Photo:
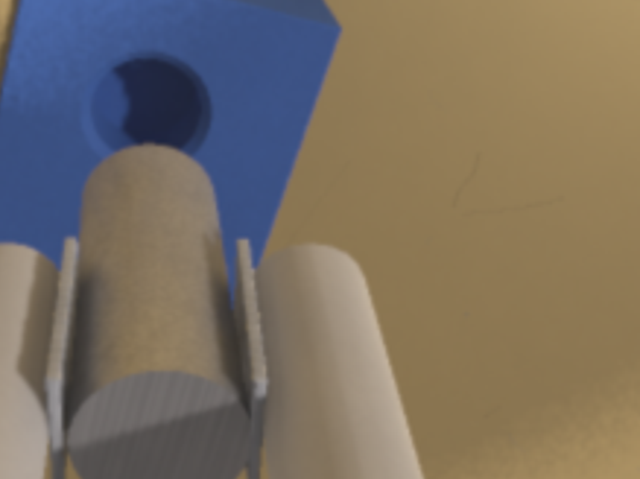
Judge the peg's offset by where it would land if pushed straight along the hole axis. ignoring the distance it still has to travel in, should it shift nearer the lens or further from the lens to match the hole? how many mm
further from the lens, 0.9 mm
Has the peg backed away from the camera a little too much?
No
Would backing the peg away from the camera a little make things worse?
No
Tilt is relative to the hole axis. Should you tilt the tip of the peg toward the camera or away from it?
away
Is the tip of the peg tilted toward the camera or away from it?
toward
